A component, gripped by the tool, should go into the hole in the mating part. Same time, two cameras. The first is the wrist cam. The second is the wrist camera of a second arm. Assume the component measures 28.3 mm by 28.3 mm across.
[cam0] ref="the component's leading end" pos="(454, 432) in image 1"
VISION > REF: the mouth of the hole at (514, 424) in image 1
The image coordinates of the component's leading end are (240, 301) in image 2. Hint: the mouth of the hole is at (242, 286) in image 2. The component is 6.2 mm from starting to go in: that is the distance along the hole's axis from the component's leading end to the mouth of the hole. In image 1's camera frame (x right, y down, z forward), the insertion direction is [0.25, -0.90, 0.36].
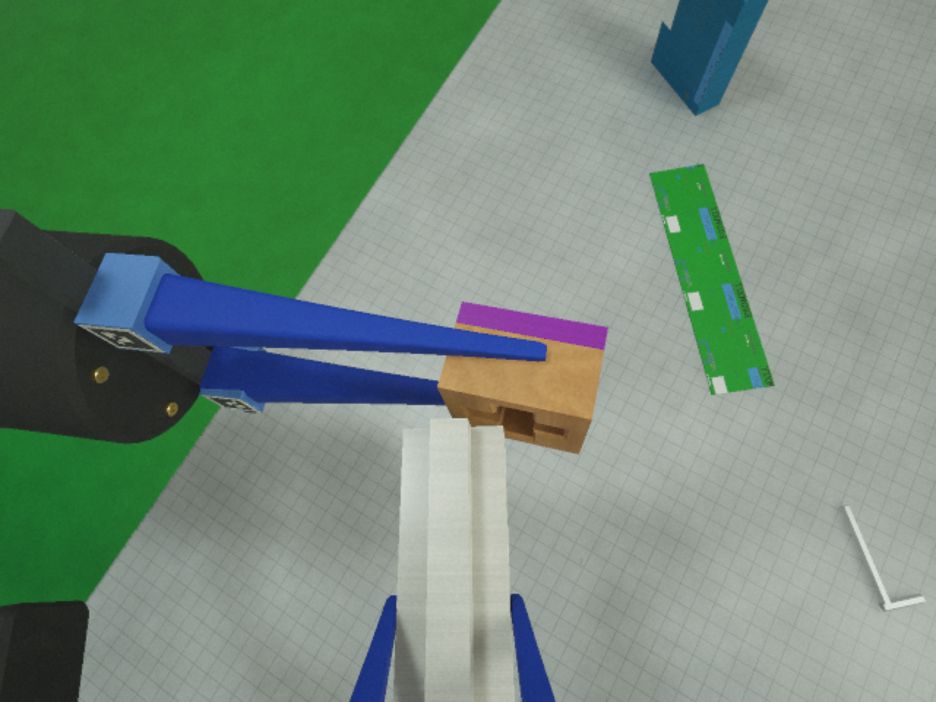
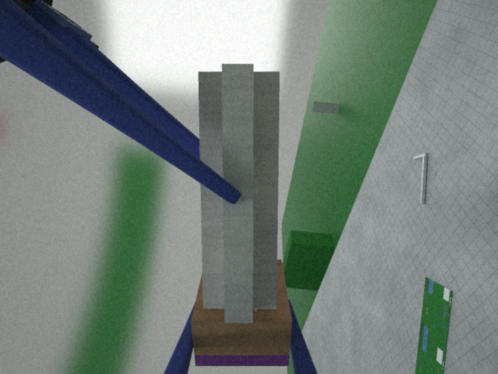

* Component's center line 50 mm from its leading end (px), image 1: (455, 625)
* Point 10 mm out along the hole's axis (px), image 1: (507, 457)

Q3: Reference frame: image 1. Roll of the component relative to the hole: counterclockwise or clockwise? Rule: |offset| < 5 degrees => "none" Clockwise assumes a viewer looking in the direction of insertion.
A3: none
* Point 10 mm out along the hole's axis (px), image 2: (242, 268)

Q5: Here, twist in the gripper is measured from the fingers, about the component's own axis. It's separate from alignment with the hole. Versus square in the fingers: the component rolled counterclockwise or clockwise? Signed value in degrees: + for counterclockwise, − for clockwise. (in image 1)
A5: 5.6
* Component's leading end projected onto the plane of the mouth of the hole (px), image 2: (240, 313)
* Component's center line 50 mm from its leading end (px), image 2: (239, 177)

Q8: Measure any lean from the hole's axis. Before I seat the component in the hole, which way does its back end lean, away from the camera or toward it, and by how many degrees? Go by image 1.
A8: Toward the camera, by 2.1 degrees.

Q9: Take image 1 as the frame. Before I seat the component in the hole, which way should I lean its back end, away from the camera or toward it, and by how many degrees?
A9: Away from the camera, by 2.1 degrees.
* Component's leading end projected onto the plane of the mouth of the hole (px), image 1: (460, 411)

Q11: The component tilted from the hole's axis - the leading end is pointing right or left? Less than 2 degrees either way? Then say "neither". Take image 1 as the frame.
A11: Left

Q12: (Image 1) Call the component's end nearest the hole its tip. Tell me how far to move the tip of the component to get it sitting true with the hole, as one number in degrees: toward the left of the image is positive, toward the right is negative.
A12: -14.8°

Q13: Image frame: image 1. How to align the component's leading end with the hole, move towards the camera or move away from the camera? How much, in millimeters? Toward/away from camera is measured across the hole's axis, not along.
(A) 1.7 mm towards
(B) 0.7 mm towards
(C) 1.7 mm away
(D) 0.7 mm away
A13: A

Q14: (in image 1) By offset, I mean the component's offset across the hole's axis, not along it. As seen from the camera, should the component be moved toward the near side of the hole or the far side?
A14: near

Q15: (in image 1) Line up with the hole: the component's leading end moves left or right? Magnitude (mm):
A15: Right, 16.2 mm

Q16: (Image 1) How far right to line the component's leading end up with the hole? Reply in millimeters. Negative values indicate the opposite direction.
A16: 16.2

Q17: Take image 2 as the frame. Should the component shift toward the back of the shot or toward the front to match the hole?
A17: Toward the back

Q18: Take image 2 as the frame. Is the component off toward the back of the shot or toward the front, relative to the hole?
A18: Toward the front

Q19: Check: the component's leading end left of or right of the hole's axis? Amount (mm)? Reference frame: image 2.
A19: Left, 1.0 mm

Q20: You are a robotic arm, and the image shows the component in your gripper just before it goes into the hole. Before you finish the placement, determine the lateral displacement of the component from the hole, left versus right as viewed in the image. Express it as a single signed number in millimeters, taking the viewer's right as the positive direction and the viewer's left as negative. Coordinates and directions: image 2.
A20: -1.0 mm
